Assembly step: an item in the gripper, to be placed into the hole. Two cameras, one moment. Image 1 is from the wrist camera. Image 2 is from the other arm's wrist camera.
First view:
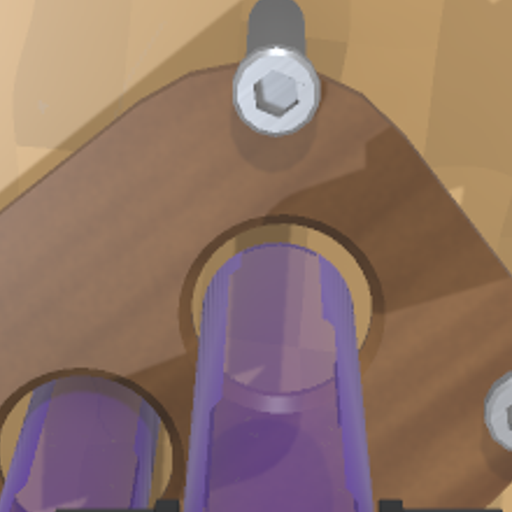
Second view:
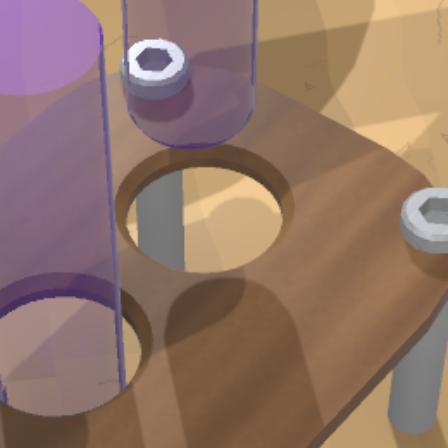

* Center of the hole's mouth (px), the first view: [281, 315]
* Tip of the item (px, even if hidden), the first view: [277, 311]
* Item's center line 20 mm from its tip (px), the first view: [278, 408]
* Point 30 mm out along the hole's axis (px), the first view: [282, 449]
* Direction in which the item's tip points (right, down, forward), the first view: [0.00, -0.43, 0.90]
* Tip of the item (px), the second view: [191, 107]
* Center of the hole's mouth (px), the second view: [204, 206]
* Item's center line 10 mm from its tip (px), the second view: [190, 22]
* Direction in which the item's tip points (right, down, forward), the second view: [0.02, 0.55, 0.83]
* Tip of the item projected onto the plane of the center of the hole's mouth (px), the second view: [192, 182]
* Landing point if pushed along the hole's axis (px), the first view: [277, 276]

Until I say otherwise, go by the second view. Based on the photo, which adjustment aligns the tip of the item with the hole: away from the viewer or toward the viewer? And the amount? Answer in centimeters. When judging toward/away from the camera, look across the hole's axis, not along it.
0.31 cm toward

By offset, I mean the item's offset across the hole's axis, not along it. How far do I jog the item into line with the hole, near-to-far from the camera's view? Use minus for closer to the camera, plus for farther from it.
-3.1 mm

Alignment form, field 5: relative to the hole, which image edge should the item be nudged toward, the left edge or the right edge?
Right edge

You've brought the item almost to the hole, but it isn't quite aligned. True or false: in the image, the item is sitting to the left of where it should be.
True

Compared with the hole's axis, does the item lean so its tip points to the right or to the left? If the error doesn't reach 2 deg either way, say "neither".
neither

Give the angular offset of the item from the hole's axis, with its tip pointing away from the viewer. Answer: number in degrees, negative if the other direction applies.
+1.6
